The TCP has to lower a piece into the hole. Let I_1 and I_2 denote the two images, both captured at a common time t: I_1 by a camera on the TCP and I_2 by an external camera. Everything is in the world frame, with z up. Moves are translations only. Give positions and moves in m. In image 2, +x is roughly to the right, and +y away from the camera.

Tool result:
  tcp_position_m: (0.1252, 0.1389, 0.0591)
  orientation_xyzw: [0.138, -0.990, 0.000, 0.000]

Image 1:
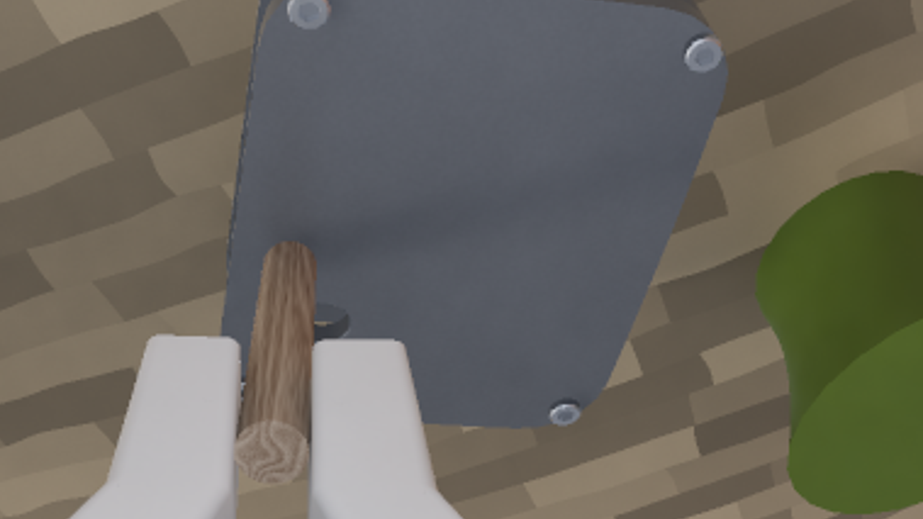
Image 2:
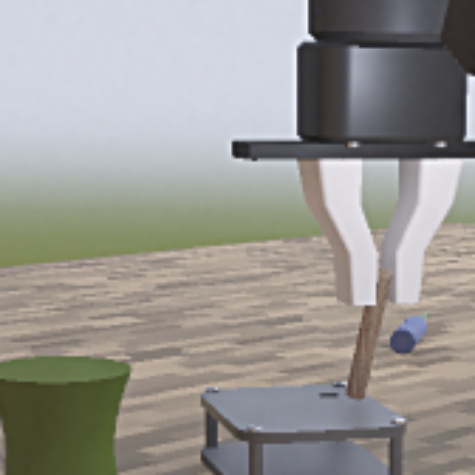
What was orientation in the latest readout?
[0.138, -0.990, 0.000, 0.000]
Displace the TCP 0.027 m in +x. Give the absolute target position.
(0.1522, 0.1389, 0.0591)
